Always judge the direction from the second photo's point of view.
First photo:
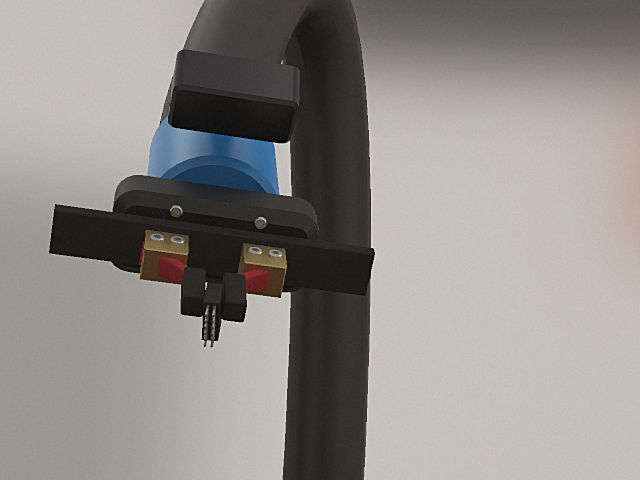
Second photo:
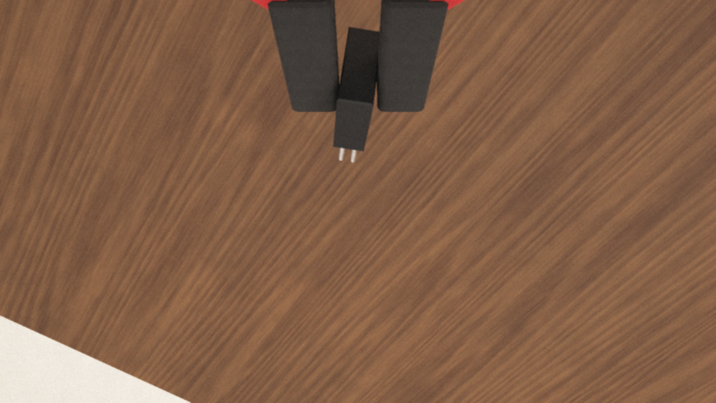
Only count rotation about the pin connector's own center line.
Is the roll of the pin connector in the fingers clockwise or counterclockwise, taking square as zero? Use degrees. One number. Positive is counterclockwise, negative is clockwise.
-6

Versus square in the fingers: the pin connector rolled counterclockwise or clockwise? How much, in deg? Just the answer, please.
6 degrees clockwise
